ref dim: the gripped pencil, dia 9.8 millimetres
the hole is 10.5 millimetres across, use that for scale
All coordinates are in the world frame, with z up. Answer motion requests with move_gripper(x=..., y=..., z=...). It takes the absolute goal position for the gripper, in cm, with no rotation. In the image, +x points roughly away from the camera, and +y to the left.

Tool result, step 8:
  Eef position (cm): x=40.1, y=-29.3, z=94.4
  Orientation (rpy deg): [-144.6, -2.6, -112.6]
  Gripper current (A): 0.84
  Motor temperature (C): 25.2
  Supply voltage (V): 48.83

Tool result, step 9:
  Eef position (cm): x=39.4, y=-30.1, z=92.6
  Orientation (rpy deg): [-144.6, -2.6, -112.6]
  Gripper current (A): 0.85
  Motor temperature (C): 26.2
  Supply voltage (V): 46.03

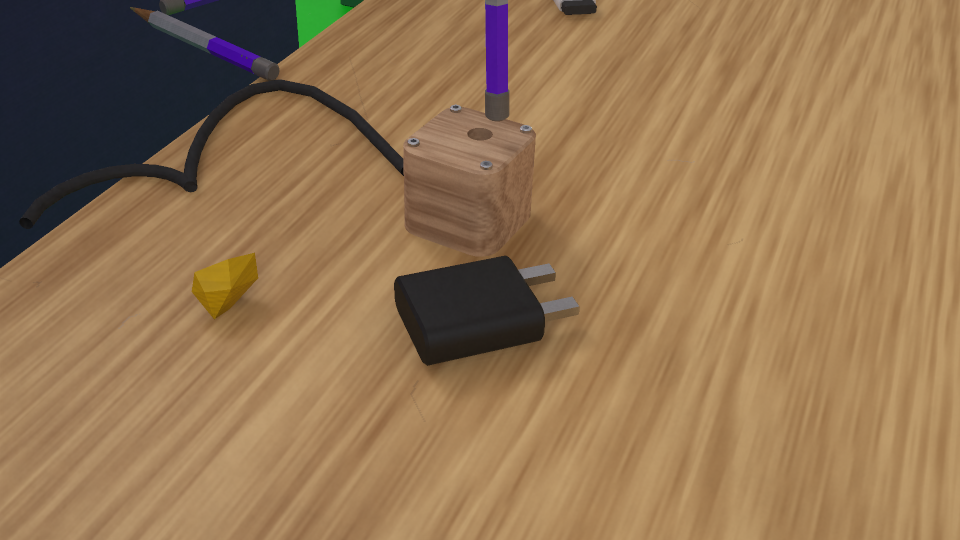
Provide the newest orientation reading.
[-144.6, -2.6, -112.6]

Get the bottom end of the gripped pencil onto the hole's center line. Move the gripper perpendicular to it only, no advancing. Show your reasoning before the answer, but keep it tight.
Now at x=39.4, y=-30.1, z=92.6
Move by x=0.2, y=0.7, z=0.0
x: 39.4 + 0.2 = 39.6
y: -30.1 + 0.7 = -29.4
z: 92.6 + 0.0 = 92.6
=> move_gripper(x=39.6, y=-29.4, z=92.6)

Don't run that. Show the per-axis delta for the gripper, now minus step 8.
x=-0.7, y=-0.8, z=-1.8

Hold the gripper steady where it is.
move_gripper(x=39.4, y=-30.1, z=92.6)
